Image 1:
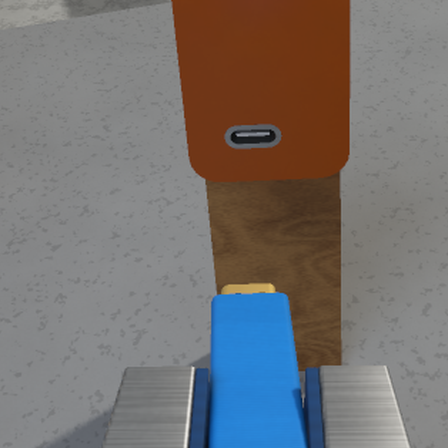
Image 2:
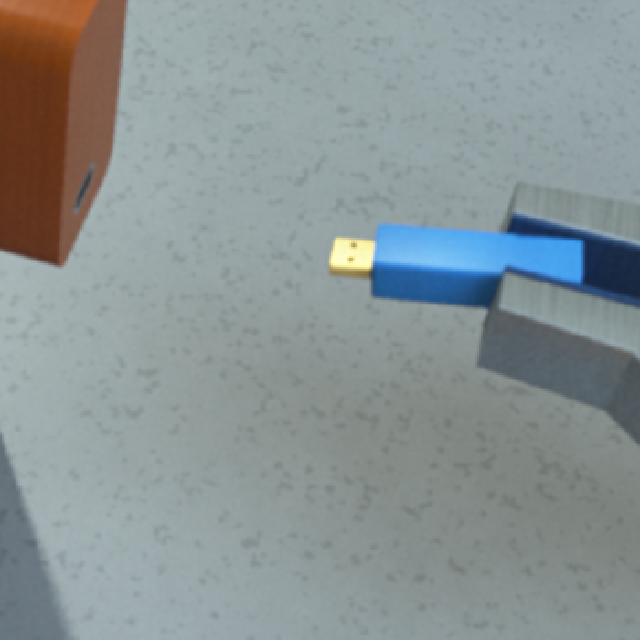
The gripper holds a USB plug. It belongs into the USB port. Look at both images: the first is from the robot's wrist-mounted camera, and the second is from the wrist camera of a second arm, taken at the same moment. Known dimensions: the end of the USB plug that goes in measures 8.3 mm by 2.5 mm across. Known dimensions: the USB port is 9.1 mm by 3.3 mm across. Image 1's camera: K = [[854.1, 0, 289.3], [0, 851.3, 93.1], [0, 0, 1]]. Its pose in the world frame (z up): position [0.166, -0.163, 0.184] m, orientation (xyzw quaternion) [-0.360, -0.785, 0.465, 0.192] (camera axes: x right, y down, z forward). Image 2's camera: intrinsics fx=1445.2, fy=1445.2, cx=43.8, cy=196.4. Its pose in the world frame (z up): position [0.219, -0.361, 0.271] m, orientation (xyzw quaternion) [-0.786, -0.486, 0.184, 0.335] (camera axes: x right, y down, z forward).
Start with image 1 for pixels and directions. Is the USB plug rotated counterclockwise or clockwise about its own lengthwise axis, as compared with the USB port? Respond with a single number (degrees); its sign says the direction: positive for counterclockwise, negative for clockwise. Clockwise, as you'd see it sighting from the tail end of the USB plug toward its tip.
-3

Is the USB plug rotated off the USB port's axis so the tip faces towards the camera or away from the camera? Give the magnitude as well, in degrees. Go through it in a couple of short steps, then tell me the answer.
If it were straight, the USB plug would be seen about 43° from end-on
It's seen about 31° from end-on
Its tail end leans 43 - 31 = 12° towards the camera, so its tip points away from the camera
So: 12° away

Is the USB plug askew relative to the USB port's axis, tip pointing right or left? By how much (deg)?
2° left
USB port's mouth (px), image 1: (253, 136)
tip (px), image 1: (248, 290)
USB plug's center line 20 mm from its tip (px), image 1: (253, 371)
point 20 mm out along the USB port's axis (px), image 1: (252, 196)
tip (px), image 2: (332, 256)
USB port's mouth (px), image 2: (84, 188)
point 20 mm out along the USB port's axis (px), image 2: (194, 218)
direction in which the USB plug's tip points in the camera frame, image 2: [-0.95, -0.08, 0.30]
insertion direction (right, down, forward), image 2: [-0.94, -0.26, 0.21]
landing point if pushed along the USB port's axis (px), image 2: (83, 189)
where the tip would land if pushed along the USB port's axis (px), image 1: (251, 136)
